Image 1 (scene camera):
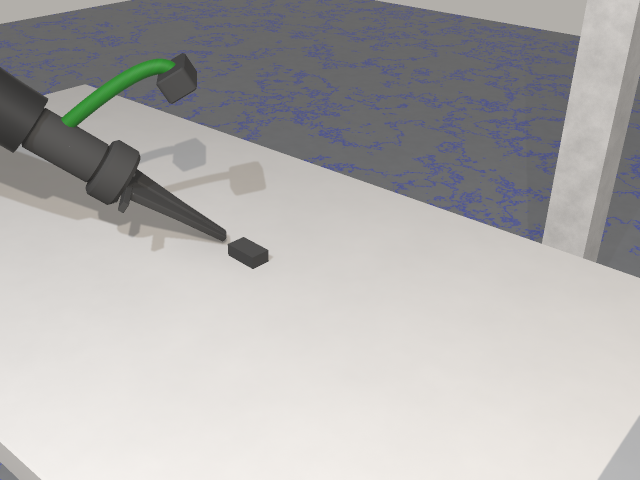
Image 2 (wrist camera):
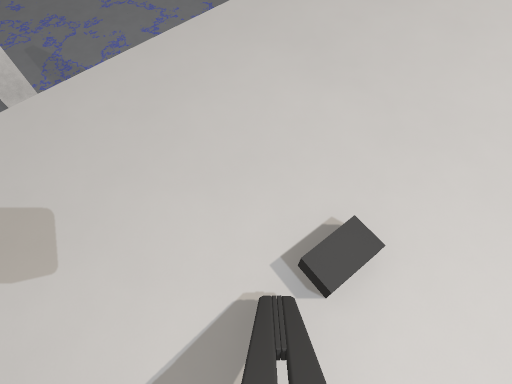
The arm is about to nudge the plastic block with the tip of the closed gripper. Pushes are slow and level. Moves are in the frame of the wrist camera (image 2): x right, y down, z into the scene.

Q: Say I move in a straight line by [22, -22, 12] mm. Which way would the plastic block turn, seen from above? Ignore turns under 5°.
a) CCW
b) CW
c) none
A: b
